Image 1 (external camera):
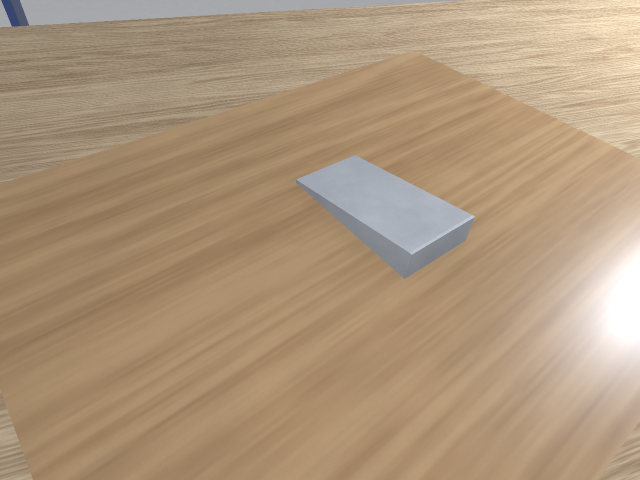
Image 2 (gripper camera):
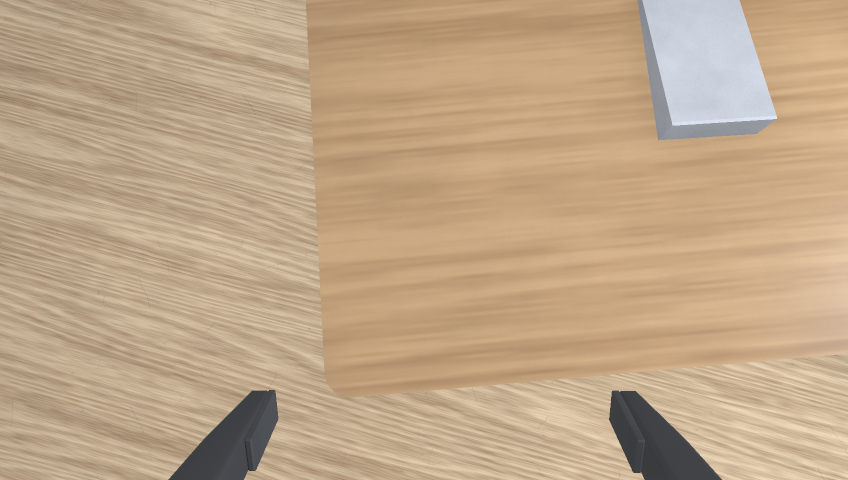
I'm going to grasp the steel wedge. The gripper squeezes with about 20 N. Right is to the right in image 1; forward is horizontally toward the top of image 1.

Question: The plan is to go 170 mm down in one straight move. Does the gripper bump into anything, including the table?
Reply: Yes.
